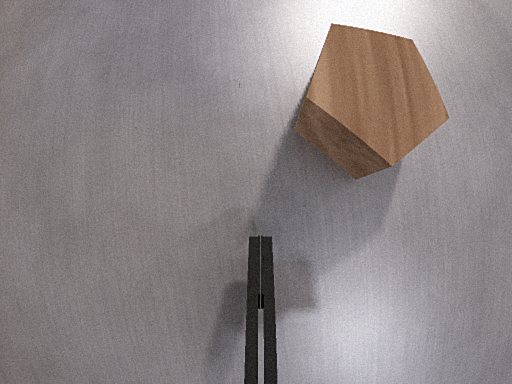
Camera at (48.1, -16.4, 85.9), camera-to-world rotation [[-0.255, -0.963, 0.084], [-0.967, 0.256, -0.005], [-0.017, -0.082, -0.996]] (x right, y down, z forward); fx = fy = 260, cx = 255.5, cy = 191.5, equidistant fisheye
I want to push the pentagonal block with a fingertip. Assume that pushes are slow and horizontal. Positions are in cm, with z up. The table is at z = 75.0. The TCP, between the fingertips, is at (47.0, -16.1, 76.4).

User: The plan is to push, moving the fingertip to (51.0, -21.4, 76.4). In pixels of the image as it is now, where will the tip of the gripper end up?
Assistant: (359, 112)

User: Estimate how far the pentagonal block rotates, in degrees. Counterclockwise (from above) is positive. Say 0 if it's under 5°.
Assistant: 0
